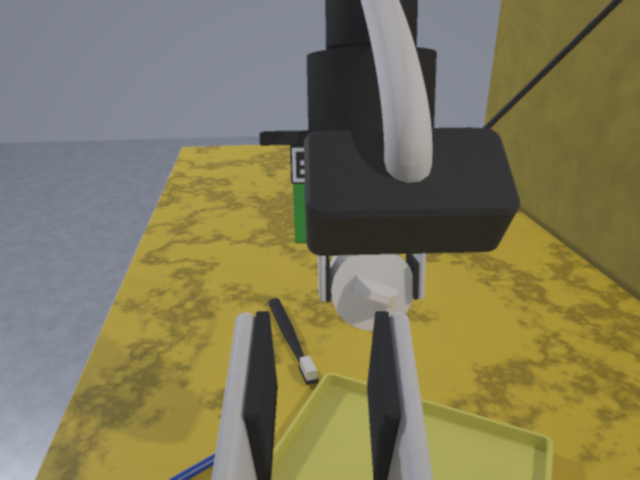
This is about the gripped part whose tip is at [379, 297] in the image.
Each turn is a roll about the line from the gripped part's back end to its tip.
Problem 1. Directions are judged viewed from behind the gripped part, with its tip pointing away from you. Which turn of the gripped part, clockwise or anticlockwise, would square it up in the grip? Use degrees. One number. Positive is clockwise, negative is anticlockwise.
22
